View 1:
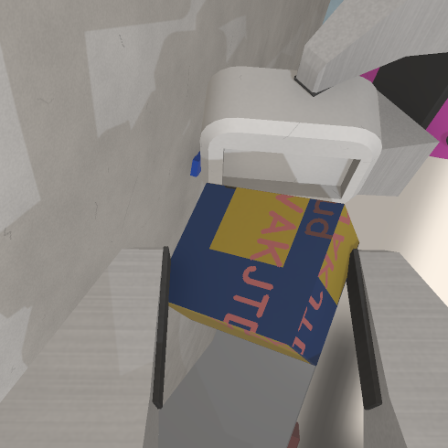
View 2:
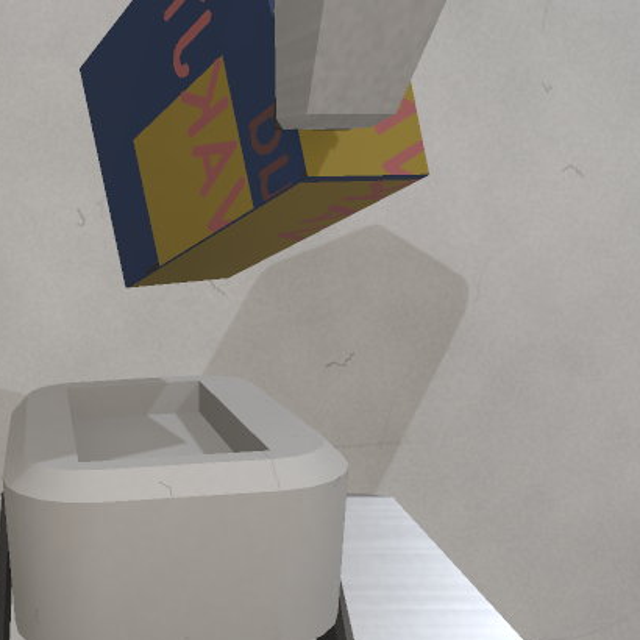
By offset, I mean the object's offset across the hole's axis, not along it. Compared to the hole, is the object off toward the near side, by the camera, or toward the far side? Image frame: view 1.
Toward the near side, 11.3 mm.
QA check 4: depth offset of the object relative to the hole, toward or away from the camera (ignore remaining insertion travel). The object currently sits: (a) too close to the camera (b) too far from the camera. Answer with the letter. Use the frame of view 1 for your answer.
a
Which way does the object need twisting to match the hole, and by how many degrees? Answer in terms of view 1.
Clockwise, 26°
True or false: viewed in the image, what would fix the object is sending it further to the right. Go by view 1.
True
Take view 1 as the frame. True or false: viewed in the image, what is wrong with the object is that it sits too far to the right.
False
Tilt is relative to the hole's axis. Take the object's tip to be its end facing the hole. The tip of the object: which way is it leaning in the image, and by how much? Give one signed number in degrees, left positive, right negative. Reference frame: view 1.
-19°
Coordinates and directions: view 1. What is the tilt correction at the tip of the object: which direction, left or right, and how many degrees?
Left, 19°
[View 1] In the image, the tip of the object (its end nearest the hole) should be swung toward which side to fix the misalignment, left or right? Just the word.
left
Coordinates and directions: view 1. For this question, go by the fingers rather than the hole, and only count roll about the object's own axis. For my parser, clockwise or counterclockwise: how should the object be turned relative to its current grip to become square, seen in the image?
clockwise
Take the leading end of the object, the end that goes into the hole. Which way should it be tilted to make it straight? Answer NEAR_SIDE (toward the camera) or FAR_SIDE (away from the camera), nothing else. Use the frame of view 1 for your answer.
FAR_SIDE
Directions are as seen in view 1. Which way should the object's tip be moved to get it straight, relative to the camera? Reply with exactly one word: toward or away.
away
